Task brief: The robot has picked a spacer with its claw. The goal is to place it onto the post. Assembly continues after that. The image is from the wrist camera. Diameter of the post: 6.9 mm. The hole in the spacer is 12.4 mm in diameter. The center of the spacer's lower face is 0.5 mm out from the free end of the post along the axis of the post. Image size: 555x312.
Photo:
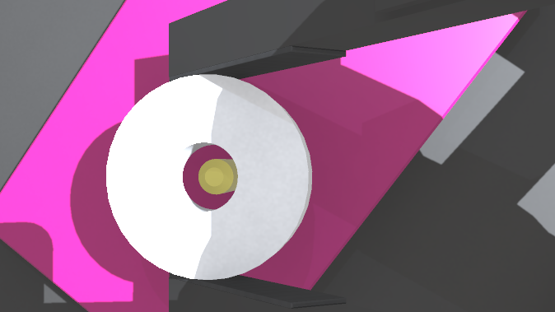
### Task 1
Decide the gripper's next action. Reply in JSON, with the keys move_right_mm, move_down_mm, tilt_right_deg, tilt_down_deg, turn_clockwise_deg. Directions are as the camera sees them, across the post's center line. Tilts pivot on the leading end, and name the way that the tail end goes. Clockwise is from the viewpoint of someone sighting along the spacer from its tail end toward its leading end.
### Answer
{"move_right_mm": -0.1, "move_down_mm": 0.0, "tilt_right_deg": 0, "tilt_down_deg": 1, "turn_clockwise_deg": 0}

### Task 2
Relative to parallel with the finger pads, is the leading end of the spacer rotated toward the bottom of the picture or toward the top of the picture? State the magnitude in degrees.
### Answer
0.0°

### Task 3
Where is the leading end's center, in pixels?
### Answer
(213, 177)

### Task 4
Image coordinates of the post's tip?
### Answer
(214, 176)

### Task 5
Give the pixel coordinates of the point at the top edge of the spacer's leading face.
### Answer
(214, 81)

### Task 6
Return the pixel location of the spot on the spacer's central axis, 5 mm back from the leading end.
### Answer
(208, 177)

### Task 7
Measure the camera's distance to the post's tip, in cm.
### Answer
14.4 cm

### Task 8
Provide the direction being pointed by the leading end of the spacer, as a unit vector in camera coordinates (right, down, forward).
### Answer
[0.29, 0.00, 0.96]

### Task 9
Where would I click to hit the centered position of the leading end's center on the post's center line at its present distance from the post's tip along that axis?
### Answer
(213, 176)

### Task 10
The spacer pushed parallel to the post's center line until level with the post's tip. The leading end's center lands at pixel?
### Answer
(214, 177)
